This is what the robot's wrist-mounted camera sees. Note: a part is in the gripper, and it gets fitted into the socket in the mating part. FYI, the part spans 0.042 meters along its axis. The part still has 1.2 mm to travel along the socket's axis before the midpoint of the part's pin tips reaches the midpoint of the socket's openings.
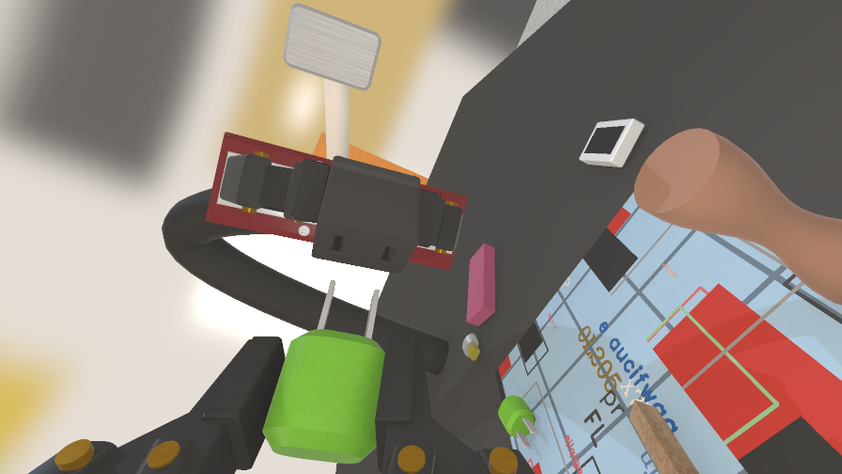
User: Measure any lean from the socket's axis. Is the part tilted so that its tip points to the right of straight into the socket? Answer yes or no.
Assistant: yes
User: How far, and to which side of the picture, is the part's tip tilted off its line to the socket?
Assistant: 3.4° to the right
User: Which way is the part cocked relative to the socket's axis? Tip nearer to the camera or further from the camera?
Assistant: further
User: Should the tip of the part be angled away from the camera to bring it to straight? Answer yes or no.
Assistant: no
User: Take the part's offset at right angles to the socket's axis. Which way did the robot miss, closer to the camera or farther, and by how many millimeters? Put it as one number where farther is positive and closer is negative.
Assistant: +19.4 mm
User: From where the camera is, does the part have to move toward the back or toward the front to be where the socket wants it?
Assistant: front
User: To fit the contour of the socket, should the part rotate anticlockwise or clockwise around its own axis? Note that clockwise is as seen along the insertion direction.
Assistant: clockwise
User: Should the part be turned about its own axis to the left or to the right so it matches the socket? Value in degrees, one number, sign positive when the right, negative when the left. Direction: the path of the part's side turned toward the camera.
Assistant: +3.6
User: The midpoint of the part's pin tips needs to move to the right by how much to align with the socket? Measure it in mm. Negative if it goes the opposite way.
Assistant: +0.7
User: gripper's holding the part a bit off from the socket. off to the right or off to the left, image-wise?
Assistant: to the left
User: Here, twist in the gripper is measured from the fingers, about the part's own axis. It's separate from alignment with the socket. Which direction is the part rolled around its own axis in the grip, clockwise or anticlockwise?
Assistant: clockwise
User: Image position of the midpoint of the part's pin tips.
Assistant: x=354, y=289
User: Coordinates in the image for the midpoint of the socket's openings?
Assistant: x=363, y=250
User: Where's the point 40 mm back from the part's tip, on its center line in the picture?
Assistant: x=319, y=444
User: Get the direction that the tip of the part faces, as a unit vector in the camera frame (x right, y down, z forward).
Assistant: [0.08, -0.77, 0.63]
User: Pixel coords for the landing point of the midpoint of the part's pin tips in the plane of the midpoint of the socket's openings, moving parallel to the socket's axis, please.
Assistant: x=354, y=285
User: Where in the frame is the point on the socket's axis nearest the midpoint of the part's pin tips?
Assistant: x=362, y=254
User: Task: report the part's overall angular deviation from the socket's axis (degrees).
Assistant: 3.9°
